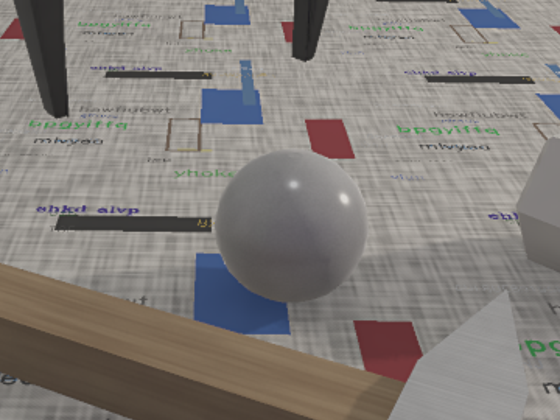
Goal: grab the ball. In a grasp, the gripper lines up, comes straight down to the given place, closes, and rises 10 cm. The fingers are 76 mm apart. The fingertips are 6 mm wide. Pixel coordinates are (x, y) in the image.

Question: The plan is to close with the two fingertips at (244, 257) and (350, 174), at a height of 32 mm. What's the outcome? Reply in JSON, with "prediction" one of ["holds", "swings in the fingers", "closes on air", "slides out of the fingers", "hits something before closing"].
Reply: {"prediction": "holds"}
